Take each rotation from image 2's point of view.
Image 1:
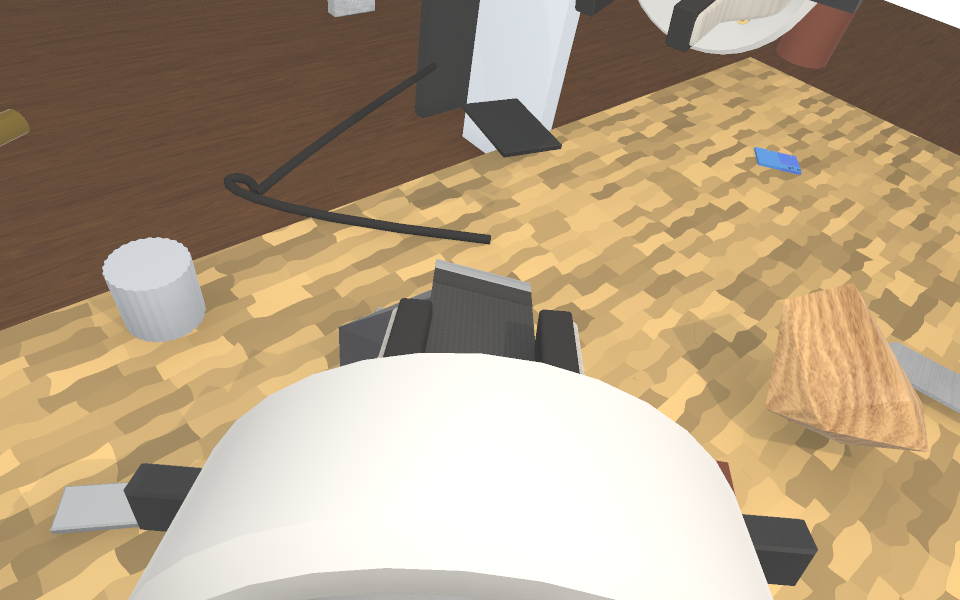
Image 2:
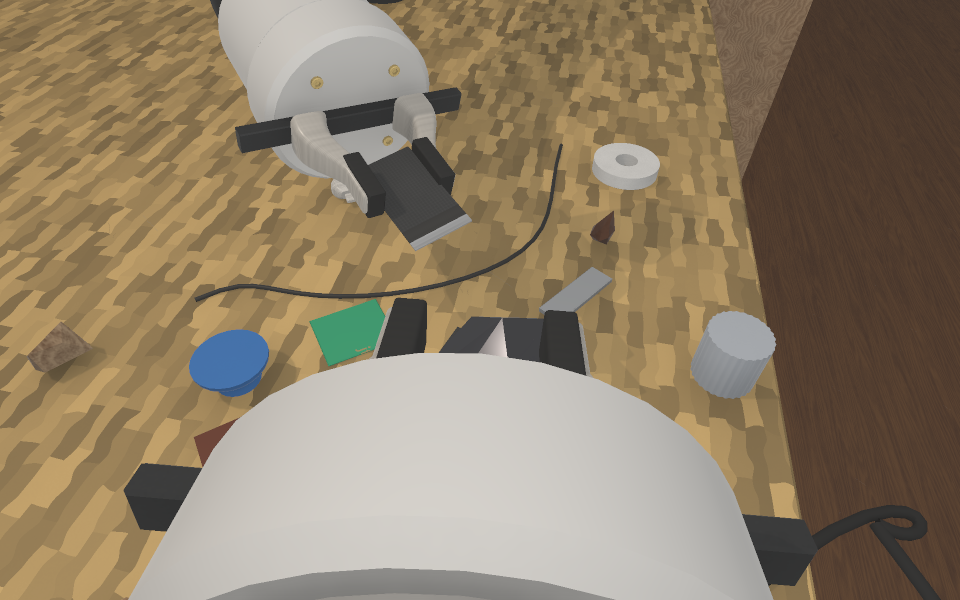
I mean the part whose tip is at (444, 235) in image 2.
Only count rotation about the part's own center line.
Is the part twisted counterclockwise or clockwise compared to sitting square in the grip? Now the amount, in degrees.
counterclockwise, 13.4°
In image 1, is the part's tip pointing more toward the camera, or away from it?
away
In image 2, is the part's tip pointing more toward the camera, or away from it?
toward
